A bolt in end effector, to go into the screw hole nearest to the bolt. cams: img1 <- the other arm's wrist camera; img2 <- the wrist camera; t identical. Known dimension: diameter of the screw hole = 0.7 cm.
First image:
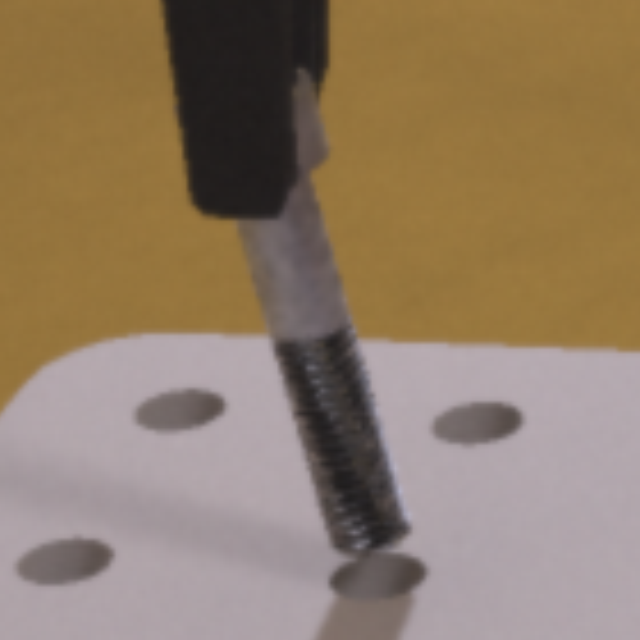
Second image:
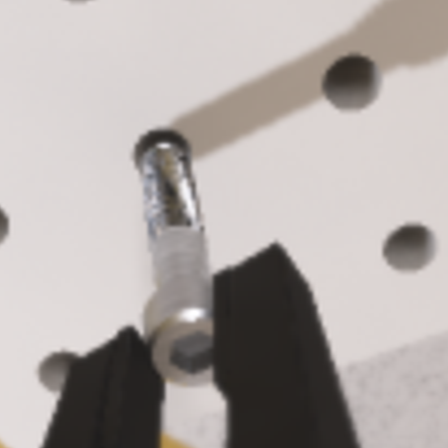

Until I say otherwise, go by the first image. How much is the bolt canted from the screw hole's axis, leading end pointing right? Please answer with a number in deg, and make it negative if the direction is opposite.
6
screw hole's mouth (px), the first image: (378, 576)
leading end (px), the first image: (372, 538)
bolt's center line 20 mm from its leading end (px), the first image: (298, 285)
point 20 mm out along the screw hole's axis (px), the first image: (334, 323)
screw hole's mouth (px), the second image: (162, 155)
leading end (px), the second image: (165, 165)
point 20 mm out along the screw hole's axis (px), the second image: (166, 236)
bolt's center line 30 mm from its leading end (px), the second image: (190, 322)
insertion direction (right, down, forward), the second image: [-0.08, -0.52, 0.85]
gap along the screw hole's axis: 3.3 mm
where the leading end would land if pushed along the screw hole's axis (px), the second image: (164, 153)
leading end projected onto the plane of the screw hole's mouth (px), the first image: (379, 579)
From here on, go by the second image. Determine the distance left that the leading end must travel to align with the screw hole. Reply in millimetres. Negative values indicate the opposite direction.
0.3
